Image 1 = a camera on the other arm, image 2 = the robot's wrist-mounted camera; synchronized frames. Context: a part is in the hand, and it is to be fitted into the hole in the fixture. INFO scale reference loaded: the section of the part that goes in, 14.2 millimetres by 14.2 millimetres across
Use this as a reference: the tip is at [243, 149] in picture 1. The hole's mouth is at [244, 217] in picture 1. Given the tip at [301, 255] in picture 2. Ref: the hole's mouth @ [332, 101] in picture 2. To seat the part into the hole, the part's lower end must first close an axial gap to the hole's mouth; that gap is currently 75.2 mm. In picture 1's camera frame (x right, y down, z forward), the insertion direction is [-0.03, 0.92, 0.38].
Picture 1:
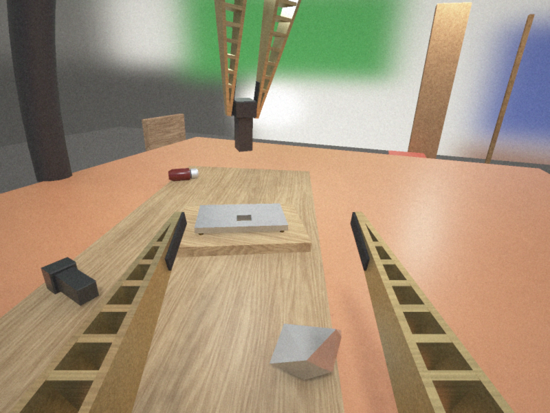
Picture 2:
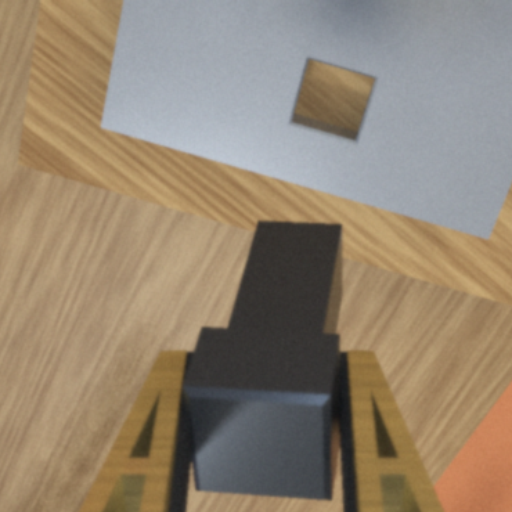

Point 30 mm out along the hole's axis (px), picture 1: [243, 191]
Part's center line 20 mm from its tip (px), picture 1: [243, 129]
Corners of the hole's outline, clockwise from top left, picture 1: [236, 214], [250, 214], [251, 220], [236, 220]
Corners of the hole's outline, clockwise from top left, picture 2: [308, 59], [375, 79], [355, 141], [291, 123]
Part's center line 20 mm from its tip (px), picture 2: [286, 326]
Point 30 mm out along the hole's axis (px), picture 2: [322, 152]
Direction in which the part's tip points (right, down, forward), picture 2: [0.13, -0.61, 0.78]
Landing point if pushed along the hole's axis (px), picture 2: [333, 102]
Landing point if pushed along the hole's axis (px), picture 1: [244, 217]
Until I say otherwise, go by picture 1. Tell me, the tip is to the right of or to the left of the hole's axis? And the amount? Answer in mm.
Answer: 0 mm
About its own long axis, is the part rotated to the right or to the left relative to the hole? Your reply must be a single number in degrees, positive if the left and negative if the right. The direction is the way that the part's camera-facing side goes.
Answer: -16
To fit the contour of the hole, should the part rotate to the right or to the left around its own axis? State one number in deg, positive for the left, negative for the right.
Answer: 16
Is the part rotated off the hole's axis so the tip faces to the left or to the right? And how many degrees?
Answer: 0°
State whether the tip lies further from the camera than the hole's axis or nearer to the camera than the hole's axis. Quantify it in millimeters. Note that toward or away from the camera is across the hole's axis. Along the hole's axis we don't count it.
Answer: 0 mm
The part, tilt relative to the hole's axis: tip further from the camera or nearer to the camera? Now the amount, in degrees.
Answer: 6° further
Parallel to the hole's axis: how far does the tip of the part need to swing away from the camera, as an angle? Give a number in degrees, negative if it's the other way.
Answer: -6
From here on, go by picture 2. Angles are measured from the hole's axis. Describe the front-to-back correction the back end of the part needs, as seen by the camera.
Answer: Leaning toward the camera
